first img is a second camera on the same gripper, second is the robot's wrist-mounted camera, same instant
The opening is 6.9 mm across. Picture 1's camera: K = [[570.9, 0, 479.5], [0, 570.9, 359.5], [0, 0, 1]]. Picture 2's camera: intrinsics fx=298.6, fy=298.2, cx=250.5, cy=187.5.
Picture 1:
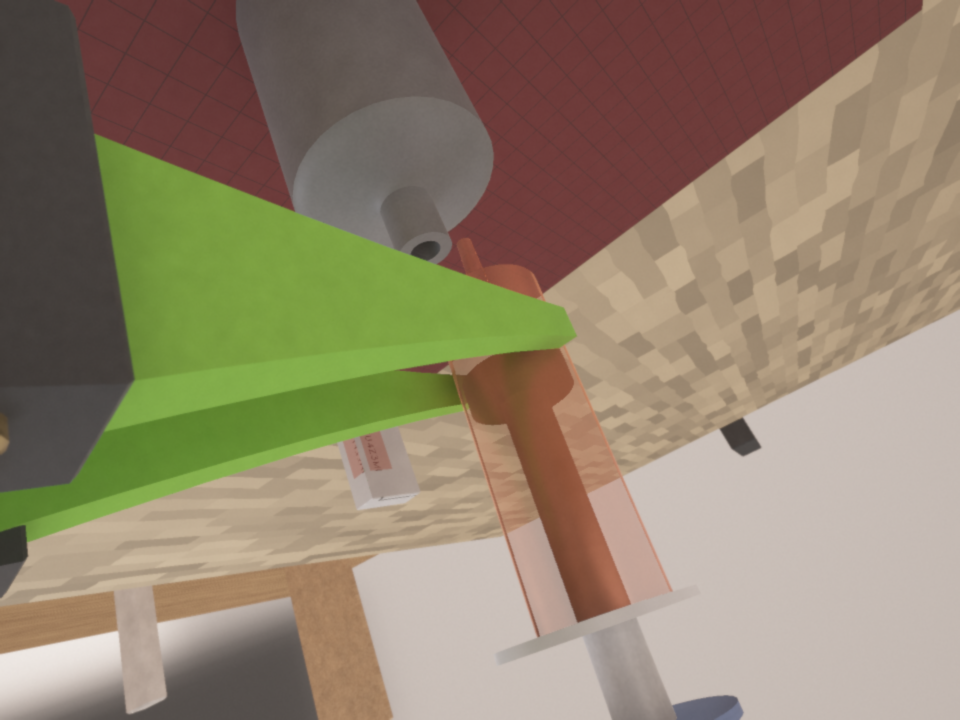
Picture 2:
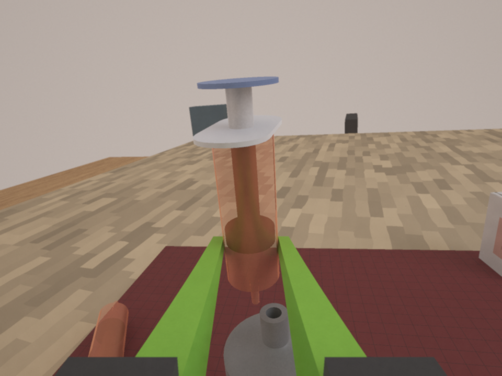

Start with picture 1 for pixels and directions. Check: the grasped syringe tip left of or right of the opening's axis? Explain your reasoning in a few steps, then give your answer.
Tip at [463, 242], opening at [425, 251]
Gap along the axis ≈ 3.1 mm
Pushed straight in, it lands at [458, 231]
Its miss has a component of 38.2 px right
Scale that way ≈ 4.61 px/mm
Offset = 38.2 / 4.61 = 8.3 mm
Answer: right
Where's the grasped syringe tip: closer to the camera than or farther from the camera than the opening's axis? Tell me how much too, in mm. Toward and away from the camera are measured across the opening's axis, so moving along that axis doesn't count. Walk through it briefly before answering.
Picture 1: tip at [463, 242], opening at [425, 251]
Picture 2: tip at [255, 301], opening at [273, 312]
Let g be the gap along the axis, d the offset away from picture 1's camera, and s the offset to the right in picture 1
s ≈ 8.3 mm
In picture 1 it looks 1.4 mm out along the axis: 0.81 g + 0.58 d - 0.02 s = 1.4
In picture 2 it looks -7.6 mm across the axis (right is positive): 0.59 d - 0.81 s = -7.6
Solving: g = 3.0 mm, d = -1.5 mm
Answer: closer, 1.5 mm
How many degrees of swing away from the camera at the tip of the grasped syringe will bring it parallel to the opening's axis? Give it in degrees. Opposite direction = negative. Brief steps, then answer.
Tip at [463, 242]
50 mm back along its center line: [545, 457]
If it were straight, that would be at [562, 455]
The difference has a component of 3.7 px closer to the camera
At about 1.21 px/mm, that's 3.7 / 1.21 = 3.1 mm
Its tail end leans asin(3.1 / 50) = 4° that way, so its tip points farther from the camera
Answer: -4
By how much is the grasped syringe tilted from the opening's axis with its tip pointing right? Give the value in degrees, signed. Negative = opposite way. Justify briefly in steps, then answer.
Tip at [463, 242]
50 mm back along its center line: [545, 457]
If it were straight, that would be at [562, 455]
The difference has a component of 17.3 px left
At about 5.69 px/mm, that's 17.3 / 5.69 = 3.0 mm
Its tail end leans asin(3.0 / 50) = 3° that way, so its tip points right
Answer: 3
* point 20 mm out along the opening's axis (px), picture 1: [457, 326]
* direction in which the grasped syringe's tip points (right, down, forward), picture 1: [-0.30, -0.84, 0.46]
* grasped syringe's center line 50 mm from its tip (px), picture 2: [247, 199]
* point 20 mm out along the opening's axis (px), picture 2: [271, 272]
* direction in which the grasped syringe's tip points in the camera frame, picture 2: [0.07, 0.92, 0.39]
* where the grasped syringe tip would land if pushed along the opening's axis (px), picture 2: [256, 307]
